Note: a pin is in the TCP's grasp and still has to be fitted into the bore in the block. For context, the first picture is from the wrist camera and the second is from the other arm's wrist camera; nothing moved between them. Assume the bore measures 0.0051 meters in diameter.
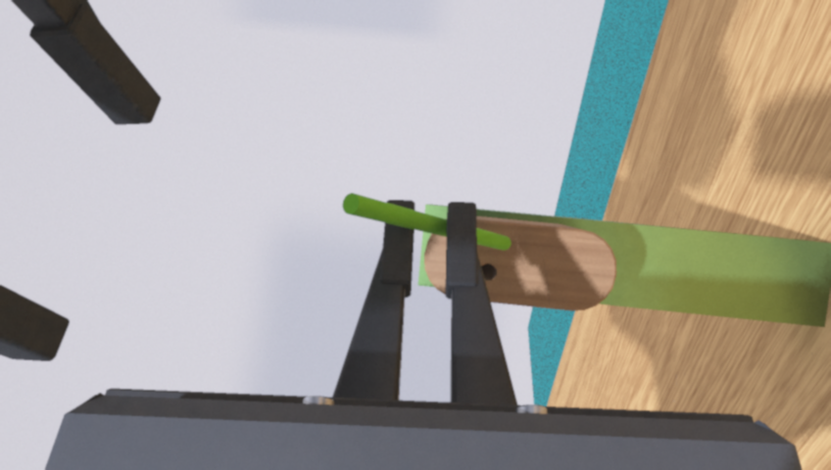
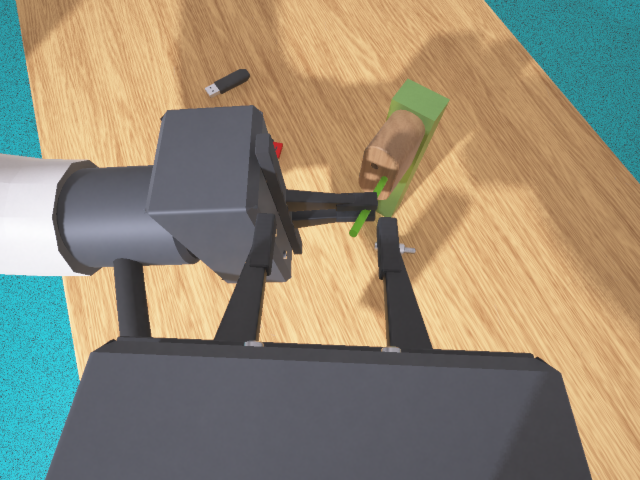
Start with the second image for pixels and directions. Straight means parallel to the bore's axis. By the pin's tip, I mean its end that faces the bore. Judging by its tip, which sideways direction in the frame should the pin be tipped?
Right

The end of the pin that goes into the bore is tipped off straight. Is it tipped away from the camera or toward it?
away

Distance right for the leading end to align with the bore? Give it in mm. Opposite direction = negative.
-9.7

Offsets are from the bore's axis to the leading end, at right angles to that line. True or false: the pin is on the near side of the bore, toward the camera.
False

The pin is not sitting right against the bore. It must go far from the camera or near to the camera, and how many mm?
Near to the camera, by 2.0 mm.
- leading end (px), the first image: [504, 243]
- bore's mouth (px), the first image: [487, 272]
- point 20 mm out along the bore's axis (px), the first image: [492, 282]
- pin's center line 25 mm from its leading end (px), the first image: [460, 231]
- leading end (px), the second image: [384, 179]
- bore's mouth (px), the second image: [374, 166]
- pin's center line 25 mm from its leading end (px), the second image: [374, 196]
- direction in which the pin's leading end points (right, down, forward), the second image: [0.37, -0.51, 0.78]
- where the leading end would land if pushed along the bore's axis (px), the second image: [386, 176]
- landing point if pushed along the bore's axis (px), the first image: [503, 242]

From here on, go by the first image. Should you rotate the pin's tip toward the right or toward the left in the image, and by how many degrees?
Toward the left, 31°

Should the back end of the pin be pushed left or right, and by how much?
Right, 31°
